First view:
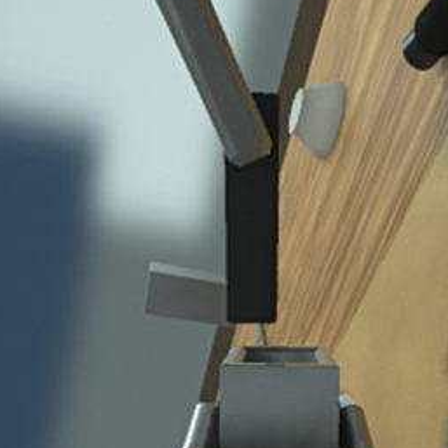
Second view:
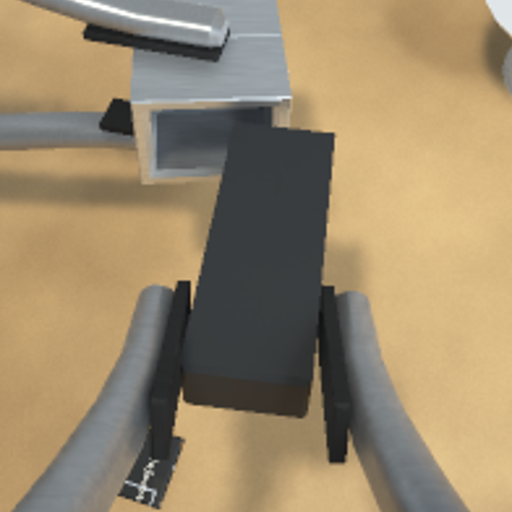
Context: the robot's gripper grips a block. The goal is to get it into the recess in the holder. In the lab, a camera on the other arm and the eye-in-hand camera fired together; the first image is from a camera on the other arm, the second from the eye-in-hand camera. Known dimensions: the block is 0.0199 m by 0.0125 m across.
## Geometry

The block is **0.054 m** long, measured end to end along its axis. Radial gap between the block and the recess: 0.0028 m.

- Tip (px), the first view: (254, 314)
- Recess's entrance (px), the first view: (280, 354)
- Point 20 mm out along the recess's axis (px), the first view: (282, 272)
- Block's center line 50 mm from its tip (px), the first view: (254, 116)
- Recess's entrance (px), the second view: (213, 143)
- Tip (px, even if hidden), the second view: (283, 146)
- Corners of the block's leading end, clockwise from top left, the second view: (239, 122), (330, 132), (325, 169), (239, 159)
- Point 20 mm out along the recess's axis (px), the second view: (216, 215)
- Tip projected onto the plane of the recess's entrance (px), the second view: (279, 116)
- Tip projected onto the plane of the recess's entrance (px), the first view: (253, 346)
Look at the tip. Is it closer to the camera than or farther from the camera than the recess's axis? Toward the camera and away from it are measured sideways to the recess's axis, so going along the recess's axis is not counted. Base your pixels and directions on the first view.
Farther
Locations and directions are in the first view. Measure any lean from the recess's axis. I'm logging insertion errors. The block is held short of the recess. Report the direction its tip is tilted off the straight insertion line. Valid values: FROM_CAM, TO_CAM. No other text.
FROM_CAM
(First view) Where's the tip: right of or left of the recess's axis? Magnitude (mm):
Left, 7.0 mm
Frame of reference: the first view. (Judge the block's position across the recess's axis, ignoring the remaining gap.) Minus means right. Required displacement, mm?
-7.0 mm
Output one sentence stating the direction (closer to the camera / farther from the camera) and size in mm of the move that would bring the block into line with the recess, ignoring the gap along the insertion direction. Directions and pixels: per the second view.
Move it 6.2 mm farther from the camera.
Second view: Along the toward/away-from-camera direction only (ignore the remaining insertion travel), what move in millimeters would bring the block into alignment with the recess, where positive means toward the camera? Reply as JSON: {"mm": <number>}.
{"mm": -6.2}
